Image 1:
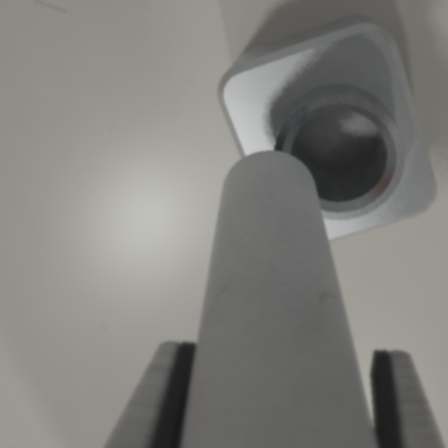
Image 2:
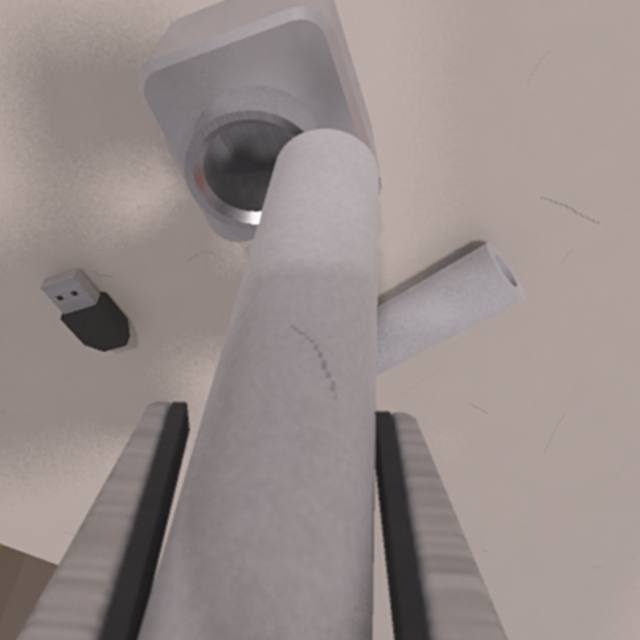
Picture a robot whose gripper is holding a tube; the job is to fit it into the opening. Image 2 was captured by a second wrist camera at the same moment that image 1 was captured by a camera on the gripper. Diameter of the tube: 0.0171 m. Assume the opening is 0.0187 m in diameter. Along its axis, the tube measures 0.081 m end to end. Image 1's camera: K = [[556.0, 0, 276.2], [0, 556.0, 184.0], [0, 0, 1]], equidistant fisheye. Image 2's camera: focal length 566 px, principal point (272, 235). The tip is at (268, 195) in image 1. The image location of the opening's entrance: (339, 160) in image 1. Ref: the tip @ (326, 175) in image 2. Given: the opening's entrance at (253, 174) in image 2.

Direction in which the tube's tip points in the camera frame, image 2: [0.15, -0.61, 0.78]
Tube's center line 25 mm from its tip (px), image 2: (310, 278)
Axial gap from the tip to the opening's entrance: 7.3 mm
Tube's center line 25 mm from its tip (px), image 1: (271, 263)

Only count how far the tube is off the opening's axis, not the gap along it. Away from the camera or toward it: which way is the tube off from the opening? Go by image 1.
away

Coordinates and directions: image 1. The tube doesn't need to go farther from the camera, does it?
No, it doesn't.
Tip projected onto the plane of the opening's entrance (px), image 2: (325, 153)
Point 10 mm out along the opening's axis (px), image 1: (341, 178)

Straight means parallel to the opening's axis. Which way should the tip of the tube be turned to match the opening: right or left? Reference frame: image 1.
Right

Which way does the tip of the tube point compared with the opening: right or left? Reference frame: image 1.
Left
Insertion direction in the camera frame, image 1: [0.06, -0.37, 0.93]
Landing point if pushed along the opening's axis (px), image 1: (271, 180)

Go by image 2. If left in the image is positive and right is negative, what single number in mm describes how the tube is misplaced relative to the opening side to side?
-12.5 mm

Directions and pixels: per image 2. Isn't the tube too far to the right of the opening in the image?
Yes

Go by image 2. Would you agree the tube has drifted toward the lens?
Yes

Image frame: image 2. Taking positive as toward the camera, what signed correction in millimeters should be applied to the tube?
-5.4 mm
